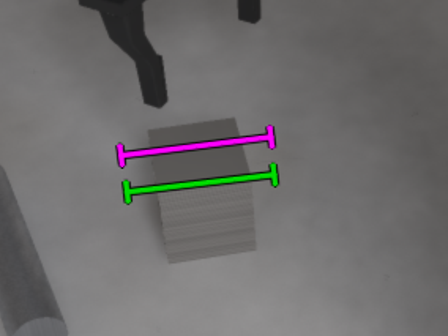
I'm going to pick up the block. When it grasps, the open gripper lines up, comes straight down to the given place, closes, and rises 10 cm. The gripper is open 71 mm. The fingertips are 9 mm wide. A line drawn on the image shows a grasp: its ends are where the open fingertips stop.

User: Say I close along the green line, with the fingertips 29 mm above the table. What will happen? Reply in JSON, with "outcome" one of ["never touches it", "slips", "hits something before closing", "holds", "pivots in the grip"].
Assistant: {"outcome": "holds"}
